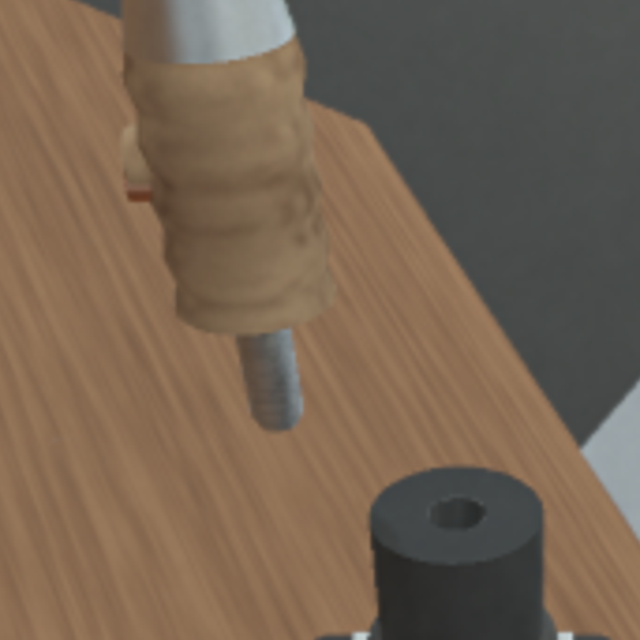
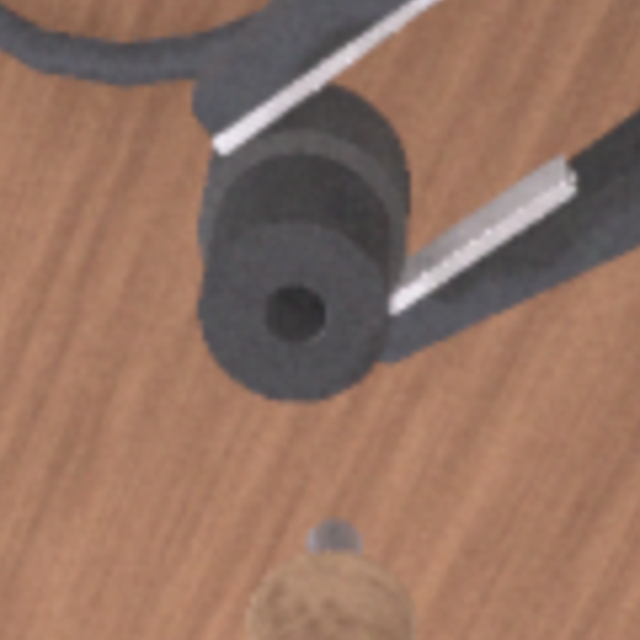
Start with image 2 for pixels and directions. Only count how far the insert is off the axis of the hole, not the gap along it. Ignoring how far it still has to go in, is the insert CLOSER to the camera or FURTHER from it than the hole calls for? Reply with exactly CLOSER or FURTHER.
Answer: FURTHER

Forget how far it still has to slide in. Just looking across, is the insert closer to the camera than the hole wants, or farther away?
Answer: farther away

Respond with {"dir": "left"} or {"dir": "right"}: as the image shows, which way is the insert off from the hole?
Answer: {"dir": "right"}
